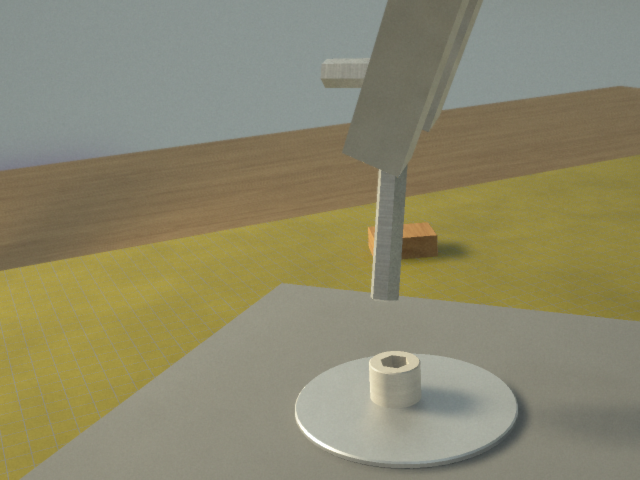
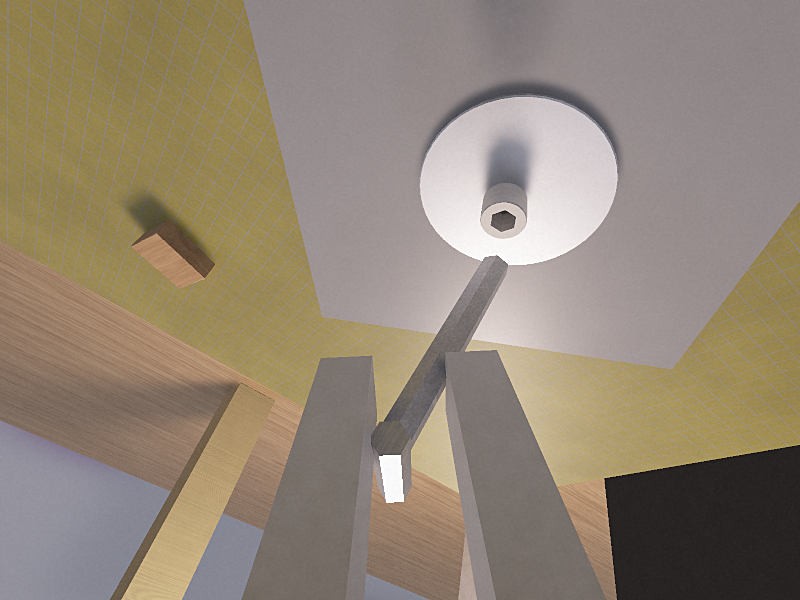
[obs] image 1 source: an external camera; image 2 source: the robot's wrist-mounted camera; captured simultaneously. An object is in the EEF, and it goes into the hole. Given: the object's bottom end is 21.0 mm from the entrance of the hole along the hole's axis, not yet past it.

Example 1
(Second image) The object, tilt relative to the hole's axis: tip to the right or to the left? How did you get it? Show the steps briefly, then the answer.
Tip at (496, 264)
50 mm back along its center line: (432, 374)
If it were straight, that would be at (483, 389)
The difference has a component of 52.5 px to the left
At about 3.76 px/mm, that's 52.5 / 3.76 = 14.0 mm
Its tail end leans asin(14.0 / 50) = 16° that way, so its tip points to the right
=> Right

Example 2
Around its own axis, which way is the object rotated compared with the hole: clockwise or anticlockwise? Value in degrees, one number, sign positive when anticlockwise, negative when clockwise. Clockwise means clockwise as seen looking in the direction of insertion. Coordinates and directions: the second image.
0

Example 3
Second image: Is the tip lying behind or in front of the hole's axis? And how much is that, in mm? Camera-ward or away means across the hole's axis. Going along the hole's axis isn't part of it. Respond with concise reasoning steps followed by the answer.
The second image: tip at (496, 264), hole at (503, 221)
The first image: tip at (384, 300), hole at (394, 361)
Let g be the gap along the axis, d the offset away from the second image's camera, and s the offset to the right in the second image
s ≈ -1.1 mm
In the second image it looks 14.7 mm out along the axis: 0.58 g + 0.81 d = 14.7
In the first image it looks 19.7 mm out along the axis: 0.9 g + 0.13 d - 0.42 s = 19.7
Solving: g = 20.9 mm, d = 3.2 mm
=> 3.2 mm behind
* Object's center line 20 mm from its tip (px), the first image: (388, 238)
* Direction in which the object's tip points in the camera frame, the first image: [-0.06, 1.00, 0.05]
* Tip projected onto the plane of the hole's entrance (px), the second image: (499, 227)
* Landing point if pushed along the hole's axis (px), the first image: (386, 359)
